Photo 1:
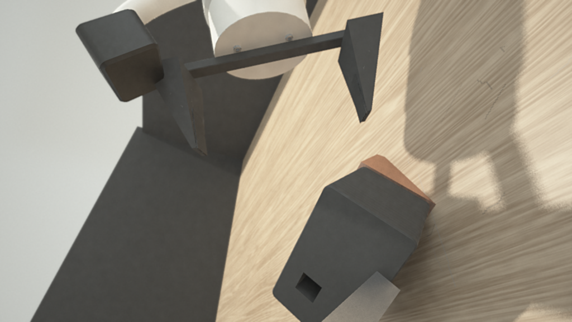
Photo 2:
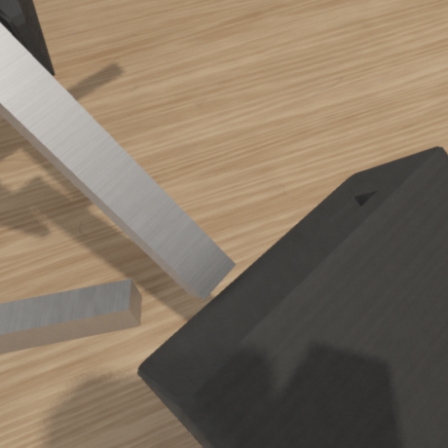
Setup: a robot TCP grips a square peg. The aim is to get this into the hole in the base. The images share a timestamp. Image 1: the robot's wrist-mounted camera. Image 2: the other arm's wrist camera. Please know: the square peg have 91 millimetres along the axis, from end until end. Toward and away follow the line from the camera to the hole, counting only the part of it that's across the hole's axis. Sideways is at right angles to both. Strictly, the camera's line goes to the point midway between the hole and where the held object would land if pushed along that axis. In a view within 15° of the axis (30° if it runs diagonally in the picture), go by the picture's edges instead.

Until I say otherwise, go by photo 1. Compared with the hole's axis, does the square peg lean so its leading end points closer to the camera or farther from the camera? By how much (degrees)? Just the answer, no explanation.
7° farther
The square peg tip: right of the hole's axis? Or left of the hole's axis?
right
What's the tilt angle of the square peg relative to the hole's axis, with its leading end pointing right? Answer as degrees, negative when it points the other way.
8
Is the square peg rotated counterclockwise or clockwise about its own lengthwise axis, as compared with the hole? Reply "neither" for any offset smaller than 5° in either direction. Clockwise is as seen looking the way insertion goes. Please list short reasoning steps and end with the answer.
Across its leading end, its midline runs from x=370, y=280 to x=393, y=300
Matched to the hole, that would run from x=370, y=280 to x=393, y=300
So it's rolled about 0°
=> neither
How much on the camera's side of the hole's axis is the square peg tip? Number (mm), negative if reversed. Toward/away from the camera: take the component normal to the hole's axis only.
30.6
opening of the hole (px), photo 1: x=308, y=287
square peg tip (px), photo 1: x=381, y=290
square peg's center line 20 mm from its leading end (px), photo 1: x=365, y=308
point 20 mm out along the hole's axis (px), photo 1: x=288, y=309
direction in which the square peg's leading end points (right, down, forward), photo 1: [0.59, 0.04, 0.80]
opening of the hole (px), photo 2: x=349, y=208
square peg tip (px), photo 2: x=212, y=279
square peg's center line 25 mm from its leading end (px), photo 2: x=143, y=211
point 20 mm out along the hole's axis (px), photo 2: x=301, y=143
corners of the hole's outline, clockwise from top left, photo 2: x=322, y=226, x=353, y=196, x=377, y=190, x=344, y=222
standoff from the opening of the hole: 4.1 mm
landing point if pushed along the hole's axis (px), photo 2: x=222, y=291
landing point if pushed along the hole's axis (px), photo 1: x=383, y=285
